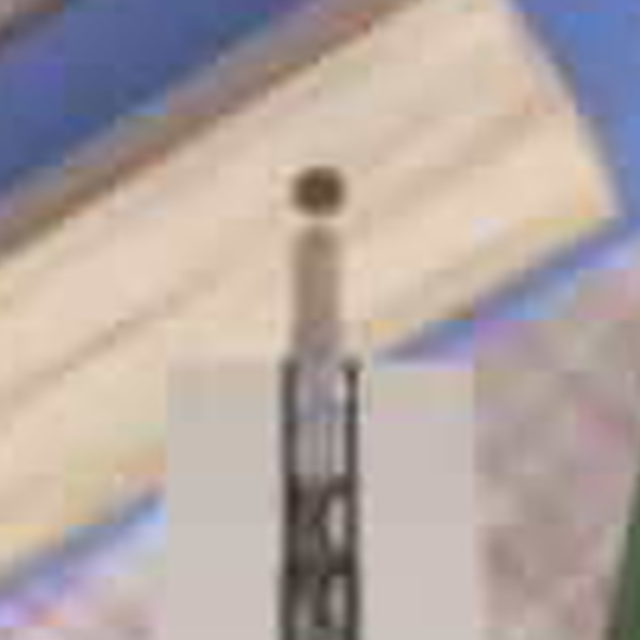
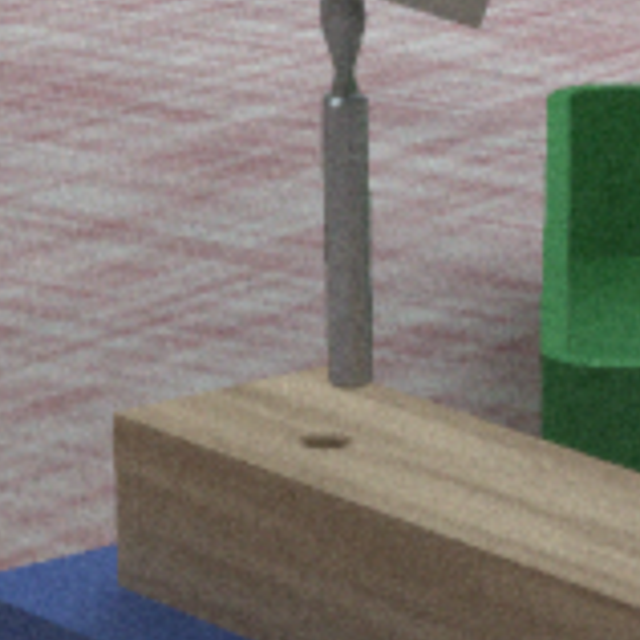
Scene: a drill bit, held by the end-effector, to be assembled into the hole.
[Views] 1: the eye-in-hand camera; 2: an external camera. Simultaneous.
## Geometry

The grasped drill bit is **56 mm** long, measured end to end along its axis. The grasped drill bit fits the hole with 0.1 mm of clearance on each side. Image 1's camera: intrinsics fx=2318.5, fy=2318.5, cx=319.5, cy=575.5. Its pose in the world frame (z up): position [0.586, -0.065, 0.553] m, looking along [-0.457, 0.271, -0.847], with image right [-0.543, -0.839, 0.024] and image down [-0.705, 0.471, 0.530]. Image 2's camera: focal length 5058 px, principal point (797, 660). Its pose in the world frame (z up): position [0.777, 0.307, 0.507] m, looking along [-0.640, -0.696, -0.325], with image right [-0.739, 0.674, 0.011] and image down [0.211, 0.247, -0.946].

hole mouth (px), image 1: (317, 193)
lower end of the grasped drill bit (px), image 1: (317, 246)
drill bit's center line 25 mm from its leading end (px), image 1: (316, 394)
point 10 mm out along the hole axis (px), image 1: (320, 245)
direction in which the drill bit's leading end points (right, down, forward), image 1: [0.00, -0.52, 0.85]
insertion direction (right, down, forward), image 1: [-0.02, -0.53, 0.85]
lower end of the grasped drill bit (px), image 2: (350, 383)
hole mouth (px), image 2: (326, 441)
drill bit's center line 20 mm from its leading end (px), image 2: (345, 156)
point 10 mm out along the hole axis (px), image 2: (323, 328)
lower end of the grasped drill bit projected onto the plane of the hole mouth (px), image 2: (351, 440)
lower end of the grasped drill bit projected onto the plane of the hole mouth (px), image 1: (315, 219)
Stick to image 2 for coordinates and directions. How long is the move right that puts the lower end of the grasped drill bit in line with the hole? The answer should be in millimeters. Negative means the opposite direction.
-2.2
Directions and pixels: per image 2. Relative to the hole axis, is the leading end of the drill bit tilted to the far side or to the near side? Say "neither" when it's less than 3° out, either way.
neither
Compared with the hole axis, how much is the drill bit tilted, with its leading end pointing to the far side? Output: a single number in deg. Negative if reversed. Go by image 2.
1
